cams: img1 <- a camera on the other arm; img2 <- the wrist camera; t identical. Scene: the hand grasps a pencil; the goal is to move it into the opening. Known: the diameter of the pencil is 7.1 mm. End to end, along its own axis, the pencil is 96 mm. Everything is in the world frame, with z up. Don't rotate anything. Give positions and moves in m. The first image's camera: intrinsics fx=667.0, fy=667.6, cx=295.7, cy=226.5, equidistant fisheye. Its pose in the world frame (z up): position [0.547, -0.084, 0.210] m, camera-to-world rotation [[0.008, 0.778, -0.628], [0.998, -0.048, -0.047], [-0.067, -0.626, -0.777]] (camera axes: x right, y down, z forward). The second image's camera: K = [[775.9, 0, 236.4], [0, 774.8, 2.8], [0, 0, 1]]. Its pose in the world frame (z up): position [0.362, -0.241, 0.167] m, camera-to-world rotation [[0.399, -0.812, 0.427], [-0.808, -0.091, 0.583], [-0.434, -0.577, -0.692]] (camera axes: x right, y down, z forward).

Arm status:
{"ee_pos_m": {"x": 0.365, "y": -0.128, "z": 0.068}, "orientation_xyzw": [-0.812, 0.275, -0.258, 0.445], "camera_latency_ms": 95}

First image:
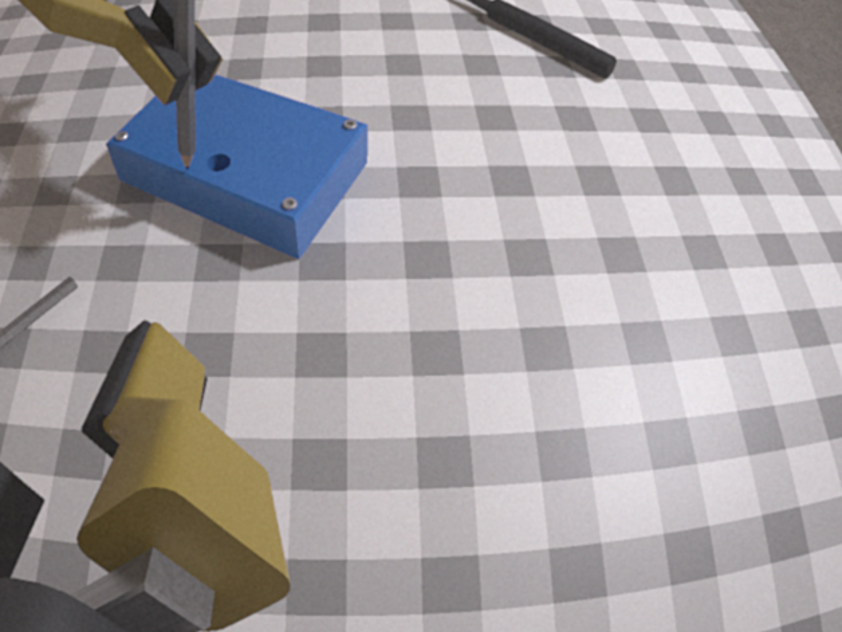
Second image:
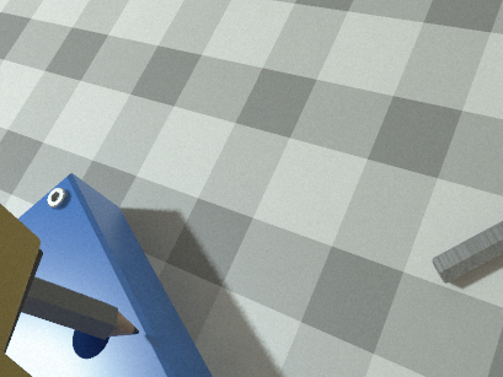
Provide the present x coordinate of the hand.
0.365 m
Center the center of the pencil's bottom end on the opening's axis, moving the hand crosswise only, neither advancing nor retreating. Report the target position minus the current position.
{"x": -0.004, "y": 0.012, "z": 0.000}
